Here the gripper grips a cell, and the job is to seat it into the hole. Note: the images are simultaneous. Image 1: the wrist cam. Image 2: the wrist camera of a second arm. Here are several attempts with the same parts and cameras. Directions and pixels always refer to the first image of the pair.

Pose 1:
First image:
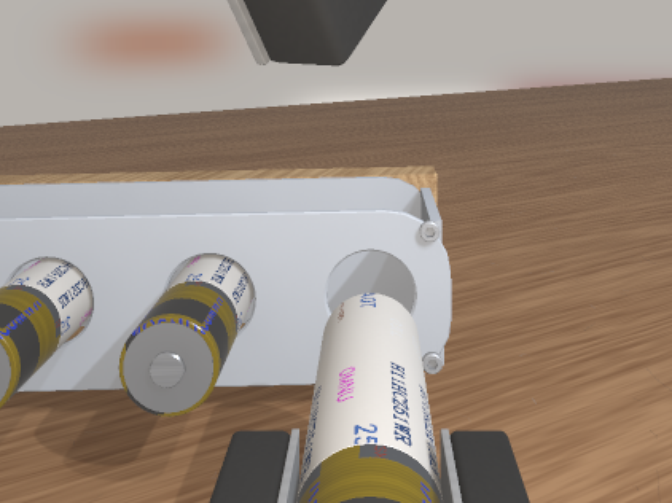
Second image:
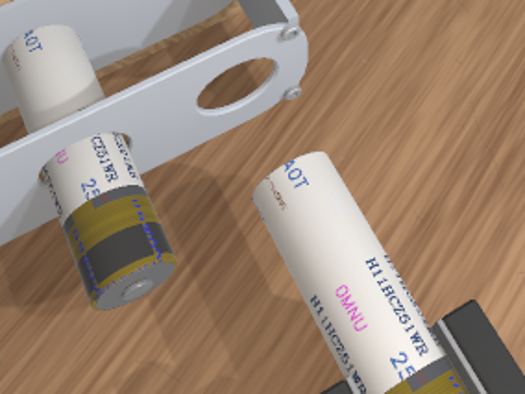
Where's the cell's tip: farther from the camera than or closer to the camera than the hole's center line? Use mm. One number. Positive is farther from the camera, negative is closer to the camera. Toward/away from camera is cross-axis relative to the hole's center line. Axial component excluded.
-2.2
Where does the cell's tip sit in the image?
(370, 340)

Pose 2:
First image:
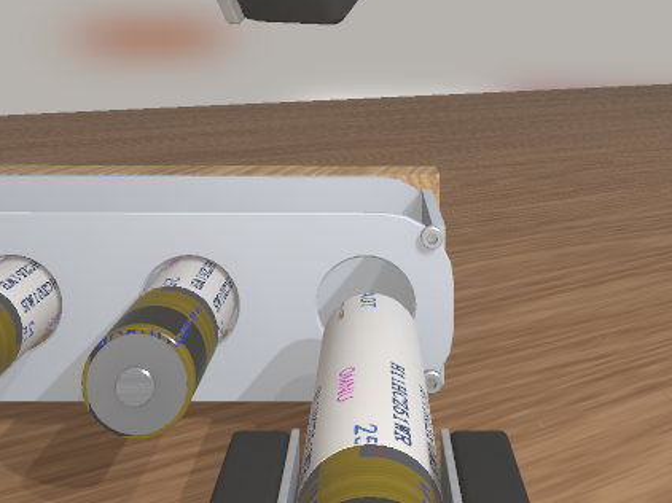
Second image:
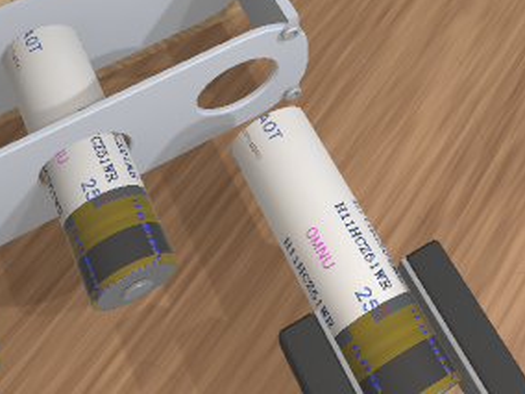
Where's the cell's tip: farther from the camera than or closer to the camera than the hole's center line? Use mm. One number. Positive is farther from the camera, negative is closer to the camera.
1.4
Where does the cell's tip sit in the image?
(370, 340)

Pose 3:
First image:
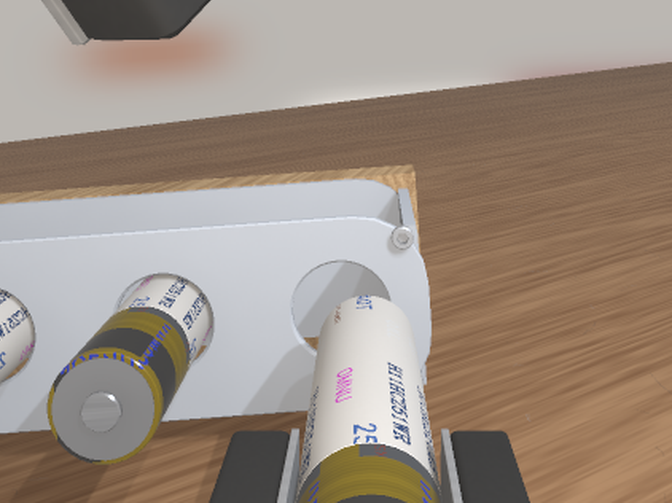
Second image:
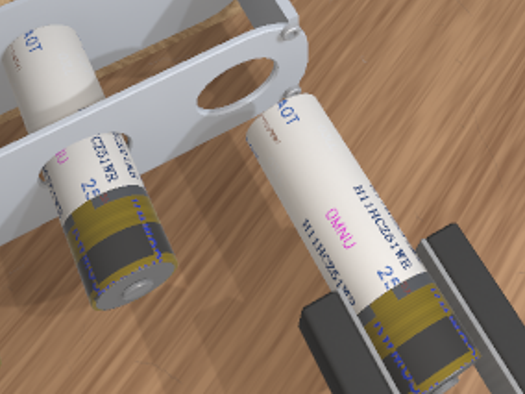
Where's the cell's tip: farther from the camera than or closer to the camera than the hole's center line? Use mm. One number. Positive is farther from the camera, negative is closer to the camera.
0.9
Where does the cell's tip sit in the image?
(366, 343)
